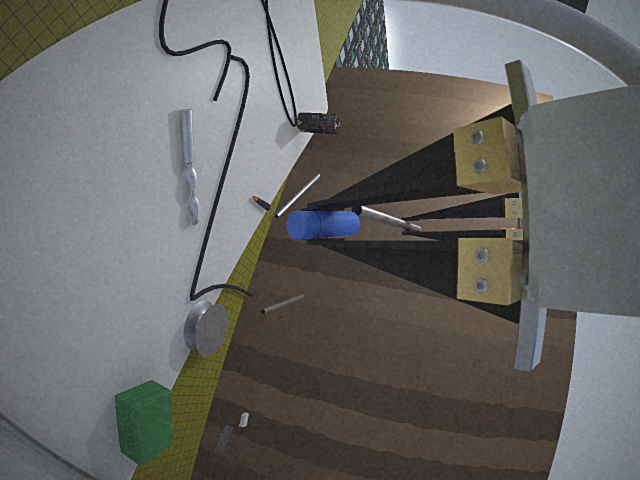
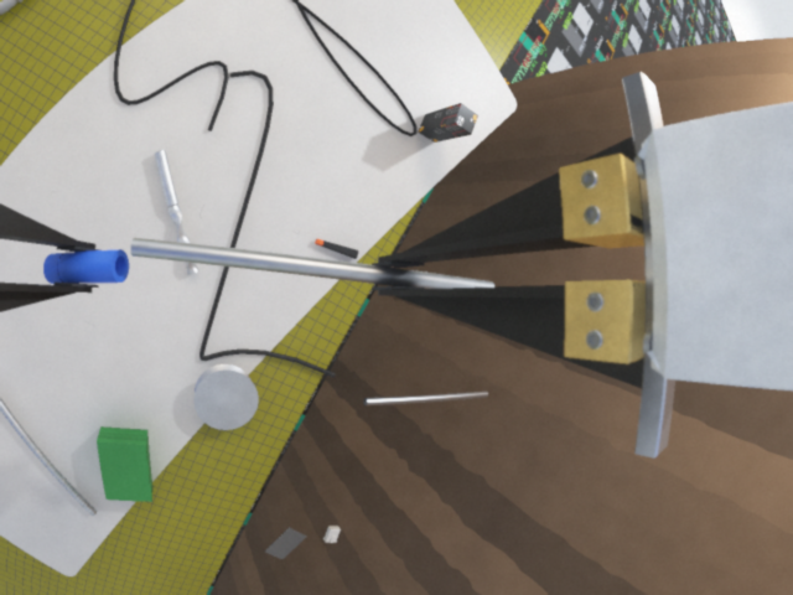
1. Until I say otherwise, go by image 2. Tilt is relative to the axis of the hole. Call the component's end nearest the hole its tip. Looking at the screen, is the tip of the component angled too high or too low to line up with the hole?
Too high
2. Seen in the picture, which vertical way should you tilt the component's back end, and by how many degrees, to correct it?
Up, 7.2°
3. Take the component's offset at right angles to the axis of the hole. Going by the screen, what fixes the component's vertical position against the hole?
Bring it lower
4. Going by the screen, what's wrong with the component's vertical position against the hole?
It's high
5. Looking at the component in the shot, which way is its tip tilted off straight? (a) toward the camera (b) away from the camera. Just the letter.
a
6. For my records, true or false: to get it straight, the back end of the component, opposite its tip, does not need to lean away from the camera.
True
